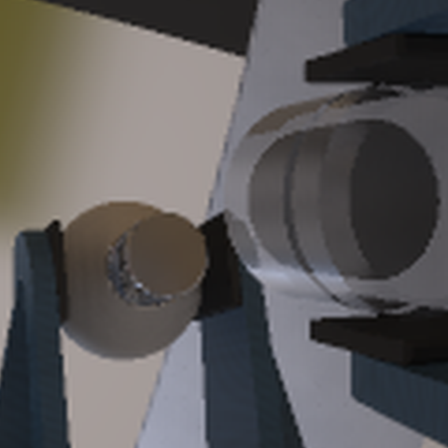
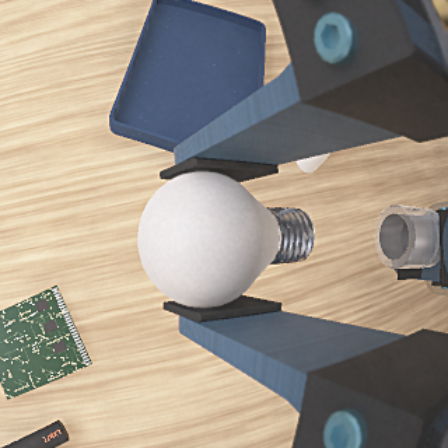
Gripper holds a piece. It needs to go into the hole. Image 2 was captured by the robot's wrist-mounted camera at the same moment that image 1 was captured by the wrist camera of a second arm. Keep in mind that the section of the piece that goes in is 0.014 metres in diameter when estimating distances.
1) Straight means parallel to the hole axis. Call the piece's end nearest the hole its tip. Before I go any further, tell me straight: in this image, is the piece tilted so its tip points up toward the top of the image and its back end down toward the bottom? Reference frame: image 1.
Yes
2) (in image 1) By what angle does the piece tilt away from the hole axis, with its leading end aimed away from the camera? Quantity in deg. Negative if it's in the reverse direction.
-4
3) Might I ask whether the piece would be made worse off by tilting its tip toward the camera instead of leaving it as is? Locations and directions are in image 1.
Yes
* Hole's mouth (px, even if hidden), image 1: (310, 200)
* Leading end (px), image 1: (167, 254)
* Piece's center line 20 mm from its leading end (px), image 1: (138, 272)
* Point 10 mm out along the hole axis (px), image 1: (272, 201)
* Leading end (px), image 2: (297, 234)
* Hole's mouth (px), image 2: (393, 236)
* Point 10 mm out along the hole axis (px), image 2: (376, 236)
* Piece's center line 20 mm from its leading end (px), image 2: (242, 237)
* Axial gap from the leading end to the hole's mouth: 51.1 mm
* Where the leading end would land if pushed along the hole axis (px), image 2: (409, 237)
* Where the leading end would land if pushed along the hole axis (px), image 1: (315, 274)
